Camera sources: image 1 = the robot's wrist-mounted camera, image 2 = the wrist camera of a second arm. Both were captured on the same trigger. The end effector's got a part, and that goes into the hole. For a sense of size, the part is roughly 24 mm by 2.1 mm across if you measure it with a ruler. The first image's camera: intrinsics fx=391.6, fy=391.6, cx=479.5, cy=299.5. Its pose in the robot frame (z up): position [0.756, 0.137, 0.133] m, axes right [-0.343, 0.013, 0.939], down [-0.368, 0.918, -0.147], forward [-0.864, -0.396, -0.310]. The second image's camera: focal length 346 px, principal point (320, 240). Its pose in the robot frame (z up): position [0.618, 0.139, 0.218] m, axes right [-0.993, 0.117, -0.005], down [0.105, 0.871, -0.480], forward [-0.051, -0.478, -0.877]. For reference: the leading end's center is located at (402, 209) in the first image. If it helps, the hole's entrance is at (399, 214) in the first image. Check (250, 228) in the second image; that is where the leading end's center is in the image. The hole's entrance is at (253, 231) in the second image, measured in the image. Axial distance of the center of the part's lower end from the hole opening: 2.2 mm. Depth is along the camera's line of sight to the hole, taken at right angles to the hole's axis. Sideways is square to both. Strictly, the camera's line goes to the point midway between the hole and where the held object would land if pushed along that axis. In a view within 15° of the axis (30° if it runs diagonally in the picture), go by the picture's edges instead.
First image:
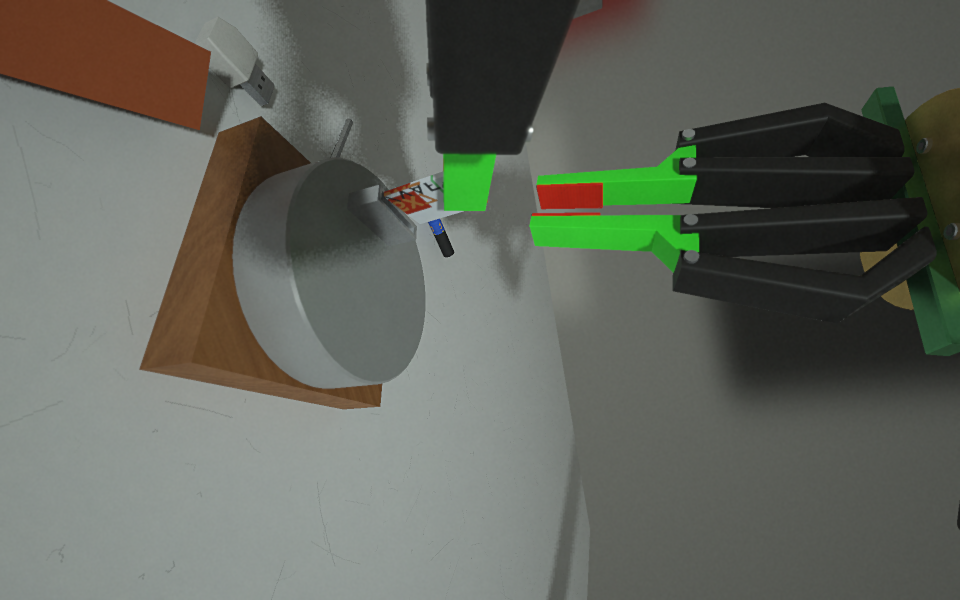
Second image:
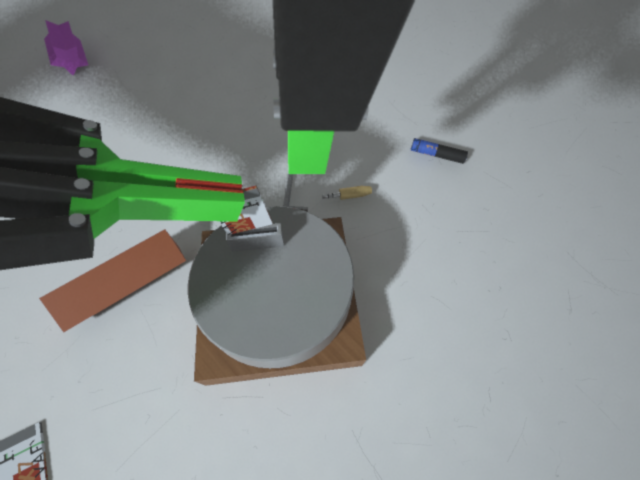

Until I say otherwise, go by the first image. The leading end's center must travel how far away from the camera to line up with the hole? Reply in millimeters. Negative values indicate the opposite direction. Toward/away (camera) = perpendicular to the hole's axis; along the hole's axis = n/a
0.5
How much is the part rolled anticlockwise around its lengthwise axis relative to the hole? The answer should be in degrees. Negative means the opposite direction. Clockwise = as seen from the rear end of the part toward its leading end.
5.9
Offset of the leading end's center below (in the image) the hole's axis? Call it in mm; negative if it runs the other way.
-1.6
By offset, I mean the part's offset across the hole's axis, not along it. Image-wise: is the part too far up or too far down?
Too far up
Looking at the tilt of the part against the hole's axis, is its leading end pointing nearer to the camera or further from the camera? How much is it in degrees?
4.4 degrees further
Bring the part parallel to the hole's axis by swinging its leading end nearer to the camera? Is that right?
yes
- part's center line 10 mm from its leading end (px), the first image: (423, 202)
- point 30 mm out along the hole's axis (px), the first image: (468, 197)
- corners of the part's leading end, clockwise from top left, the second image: (228, 231), (271, 221), (272, 224), (228, 235)
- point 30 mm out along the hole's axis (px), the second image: (242, 198)
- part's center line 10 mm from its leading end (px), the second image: (244, 218)
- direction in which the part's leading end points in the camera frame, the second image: [0.10, 0.46, 0.88]
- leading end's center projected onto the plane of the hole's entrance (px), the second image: (251, 230)
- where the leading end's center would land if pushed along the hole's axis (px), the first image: (397, 210)
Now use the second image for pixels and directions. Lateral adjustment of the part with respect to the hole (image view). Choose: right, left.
Right
